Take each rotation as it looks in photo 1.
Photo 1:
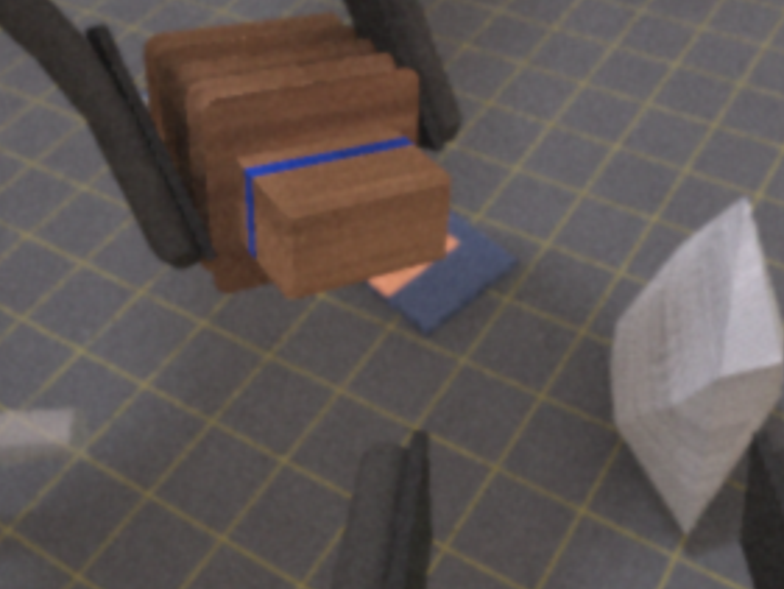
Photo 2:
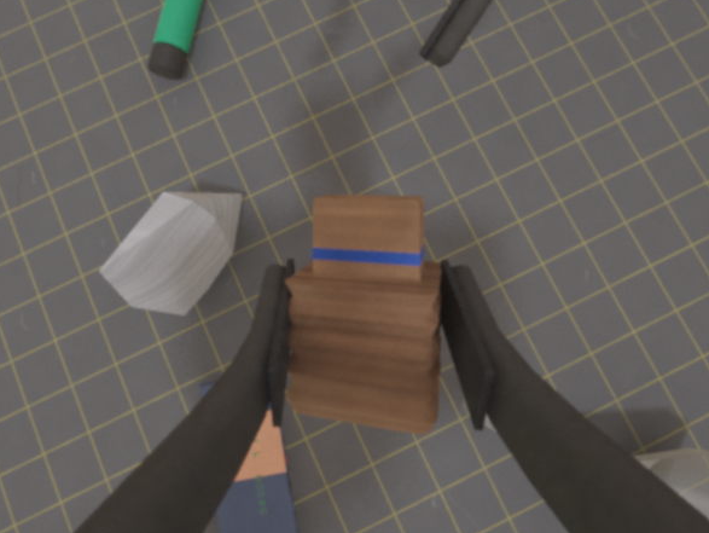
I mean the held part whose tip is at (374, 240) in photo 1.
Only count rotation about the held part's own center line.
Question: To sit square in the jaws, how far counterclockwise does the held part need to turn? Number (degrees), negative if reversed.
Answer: 15
